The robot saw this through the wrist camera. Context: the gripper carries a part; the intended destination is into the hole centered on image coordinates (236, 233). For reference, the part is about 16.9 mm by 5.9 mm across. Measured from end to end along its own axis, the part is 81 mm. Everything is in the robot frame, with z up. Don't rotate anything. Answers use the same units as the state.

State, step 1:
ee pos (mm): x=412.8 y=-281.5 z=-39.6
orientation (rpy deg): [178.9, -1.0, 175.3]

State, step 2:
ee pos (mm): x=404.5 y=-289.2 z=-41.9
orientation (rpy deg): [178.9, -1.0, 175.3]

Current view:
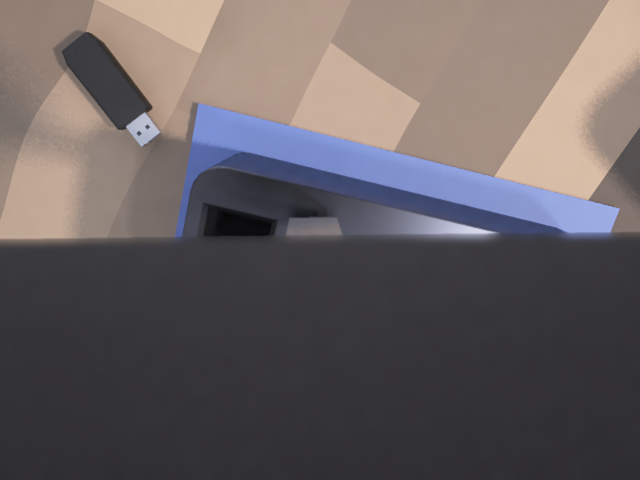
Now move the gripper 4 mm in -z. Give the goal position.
x=404.5 y=-289.2 z=-45.9

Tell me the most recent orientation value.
[178.9, -1.0, 175.3]

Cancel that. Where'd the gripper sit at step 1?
x=412.8 y=-281.5 z=-39.6
